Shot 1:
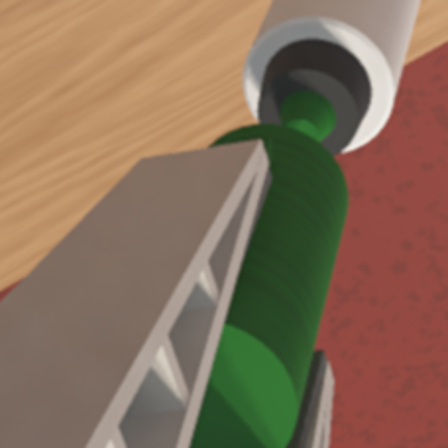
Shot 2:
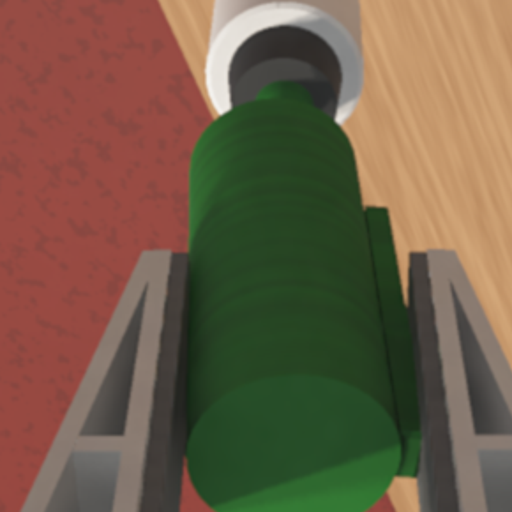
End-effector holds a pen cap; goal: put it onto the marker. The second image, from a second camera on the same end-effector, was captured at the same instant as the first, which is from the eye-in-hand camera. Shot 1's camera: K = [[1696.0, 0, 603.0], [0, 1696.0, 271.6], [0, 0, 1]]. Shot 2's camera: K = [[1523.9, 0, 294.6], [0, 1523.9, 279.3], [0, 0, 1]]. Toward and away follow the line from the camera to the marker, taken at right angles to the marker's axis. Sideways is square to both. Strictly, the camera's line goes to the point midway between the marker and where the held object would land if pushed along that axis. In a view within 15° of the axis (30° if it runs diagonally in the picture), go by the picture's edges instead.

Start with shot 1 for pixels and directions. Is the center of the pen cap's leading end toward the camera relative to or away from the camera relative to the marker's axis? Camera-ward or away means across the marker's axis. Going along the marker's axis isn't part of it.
Away

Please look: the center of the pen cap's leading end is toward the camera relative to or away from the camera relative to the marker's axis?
Away

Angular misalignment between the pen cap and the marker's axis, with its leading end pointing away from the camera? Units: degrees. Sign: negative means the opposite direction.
4

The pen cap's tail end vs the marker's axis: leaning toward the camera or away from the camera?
Toward

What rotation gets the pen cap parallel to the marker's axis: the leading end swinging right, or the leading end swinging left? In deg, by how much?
Right, 1°

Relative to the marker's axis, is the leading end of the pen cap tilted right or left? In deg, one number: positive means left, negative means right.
1
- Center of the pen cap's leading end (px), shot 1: [270, 194]
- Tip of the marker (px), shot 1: [300, 134]
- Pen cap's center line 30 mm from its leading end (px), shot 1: [228, 316]
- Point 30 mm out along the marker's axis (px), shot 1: [256, 257]
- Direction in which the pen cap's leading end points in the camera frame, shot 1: [-0.03, -0.46, 0.89]
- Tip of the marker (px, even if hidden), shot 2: [283, 127]
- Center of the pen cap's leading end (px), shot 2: [273, 170]
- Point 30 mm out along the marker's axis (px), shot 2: [278, 263]
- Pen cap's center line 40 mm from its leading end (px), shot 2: [289, 405]
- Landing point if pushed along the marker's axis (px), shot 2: [275, 114]
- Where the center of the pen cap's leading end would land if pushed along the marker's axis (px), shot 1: [289, 143]

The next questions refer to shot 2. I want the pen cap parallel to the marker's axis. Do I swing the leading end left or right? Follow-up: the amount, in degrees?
Right, 3°

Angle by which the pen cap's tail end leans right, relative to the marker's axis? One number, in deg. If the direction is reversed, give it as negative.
3
